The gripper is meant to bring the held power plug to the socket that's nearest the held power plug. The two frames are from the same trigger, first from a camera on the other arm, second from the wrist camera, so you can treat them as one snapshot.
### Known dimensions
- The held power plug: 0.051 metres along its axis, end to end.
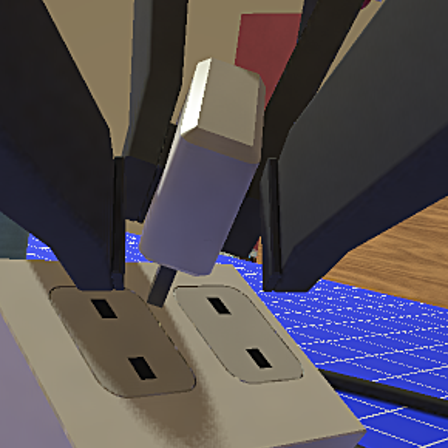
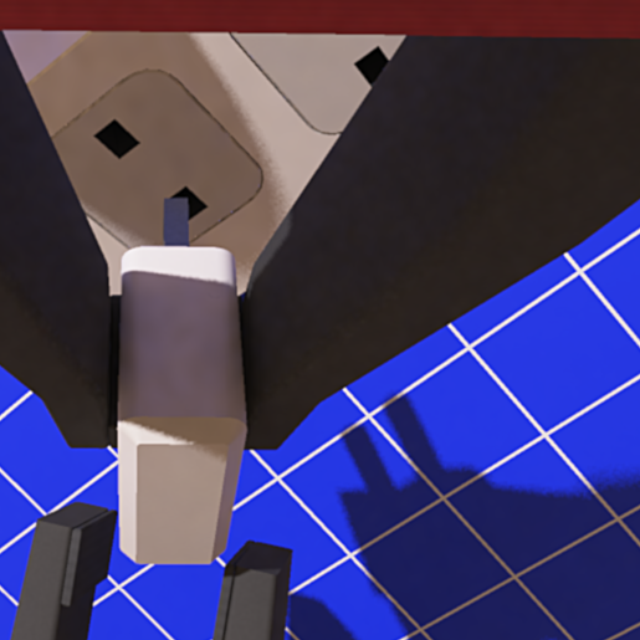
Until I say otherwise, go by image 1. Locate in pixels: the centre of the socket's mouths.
x=122, y=337
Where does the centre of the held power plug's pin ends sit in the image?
x=161, y=272
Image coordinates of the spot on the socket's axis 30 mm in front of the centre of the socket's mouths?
x=174, y=251
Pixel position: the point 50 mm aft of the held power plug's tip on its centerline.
x=228, y=102
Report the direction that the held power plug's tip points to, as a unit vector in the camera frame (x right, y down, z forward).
[-0.30, 0.79, 0.53]
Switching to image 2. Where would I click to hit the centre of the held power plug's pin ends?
x=172, y=253
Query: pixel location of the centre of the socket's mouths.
x=153, y=172
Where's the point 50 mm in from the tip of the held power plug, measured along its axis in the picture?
x=177, y=503
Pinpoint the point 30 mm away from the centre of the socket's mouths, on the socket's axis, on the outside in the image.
x=179, y=278
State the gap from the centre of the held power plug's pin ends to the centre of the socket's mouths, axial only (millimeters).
23.2 mm
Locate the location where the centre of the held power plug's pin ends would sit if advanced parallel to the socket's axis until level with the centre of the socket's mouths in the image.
x=153, y=174
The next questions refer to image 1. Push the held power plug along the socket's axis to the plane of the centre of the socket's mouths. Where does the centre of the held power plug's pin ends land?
x=122, y=337
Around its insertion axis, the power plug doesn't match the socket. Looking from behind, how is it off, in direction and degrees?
Clockwise by 39°
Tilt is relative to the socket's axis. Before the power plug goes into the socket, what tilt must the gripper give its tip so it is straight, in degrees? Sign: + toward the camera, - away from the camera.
+7°
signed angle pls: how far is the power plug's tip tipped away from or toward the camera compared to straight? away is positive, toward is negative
+7°
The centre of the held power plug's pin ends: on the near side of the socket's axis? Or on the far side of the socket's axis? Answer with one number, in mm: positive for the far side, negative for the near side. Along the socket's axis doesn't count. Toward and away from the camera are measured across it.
-0.3
